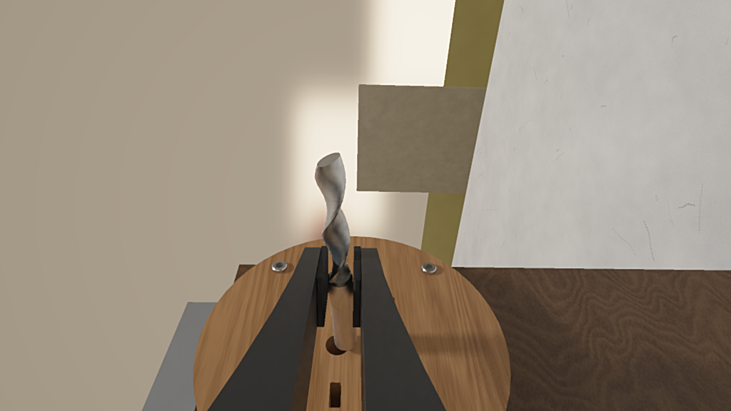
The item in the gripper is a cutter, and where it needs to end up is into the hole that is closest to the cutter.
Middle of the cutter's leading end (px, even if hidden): (345, 341)
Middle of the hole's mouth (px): (337, 344)
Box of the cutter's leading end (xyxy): [337, 334, 354, 349]
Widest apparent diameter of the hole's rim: 24 px
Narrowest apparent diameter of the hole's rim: 20 px
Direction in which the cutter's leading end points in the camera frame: [0.03, 0.79, 0.61]
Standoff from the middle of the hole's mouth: 1.7 mm
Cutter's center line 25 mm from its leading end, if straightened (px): (346, 288)
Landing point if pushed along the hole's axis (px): (345, 345)
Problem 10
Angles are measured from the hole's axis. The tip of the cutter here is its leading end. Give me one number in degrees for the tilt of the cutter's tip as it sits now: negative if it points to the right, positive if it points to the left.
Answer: -3°
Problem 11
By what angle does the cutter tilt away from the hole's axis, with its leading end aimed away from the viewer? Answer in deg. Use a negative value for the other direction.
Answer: 0
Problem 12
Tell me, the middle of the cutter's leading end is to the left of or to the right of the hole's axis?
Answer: Right
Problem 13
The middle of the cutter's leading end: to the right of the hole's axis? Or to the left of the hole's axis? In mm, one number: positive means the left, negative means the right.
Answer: -2.7
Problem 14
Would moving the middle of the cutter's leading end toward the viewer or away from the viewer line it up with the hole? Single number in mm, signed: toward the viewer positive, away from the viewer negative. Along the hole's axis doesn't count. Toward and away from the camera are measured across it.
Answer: -0.2
